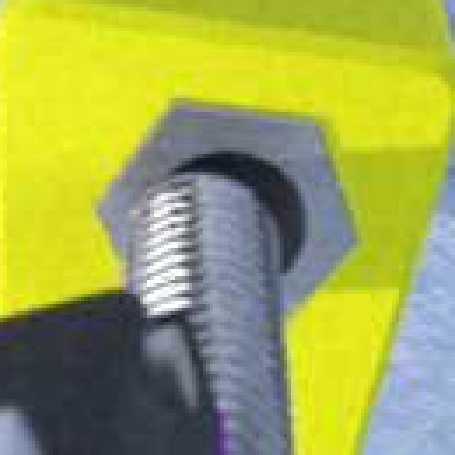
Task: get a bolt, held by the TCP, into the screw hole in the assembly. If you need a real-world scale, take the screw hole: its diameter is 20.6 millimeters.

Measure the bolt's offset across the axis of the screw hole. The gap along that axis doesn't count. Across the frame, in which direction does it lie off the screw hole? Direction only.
left

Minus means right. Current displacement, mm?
3.3 mm

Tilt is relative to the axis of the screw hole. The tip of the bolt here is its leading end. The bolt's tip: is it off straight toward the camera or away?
Away, by 2.8°.

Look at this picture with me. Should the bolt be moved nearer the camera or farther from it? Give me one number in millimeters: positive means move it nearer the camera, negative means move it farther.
+1.2 mm
